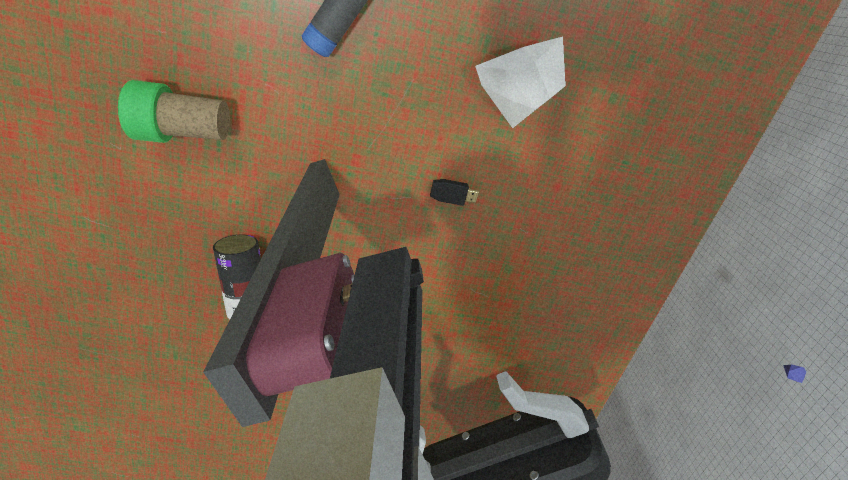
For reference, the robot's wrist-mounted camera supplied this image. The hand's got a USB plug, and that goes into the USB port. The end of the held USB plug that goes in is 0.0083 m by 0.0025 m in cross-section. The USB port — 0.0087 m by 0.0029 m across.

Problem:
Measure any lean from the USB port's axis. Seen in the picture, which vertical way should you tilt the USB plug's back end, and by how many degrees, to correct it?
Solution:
Down, 2°
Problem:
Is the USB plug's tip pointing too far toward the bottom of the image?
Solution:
Yes
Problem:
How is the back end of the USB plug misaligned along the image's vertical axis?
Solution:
Tilted up
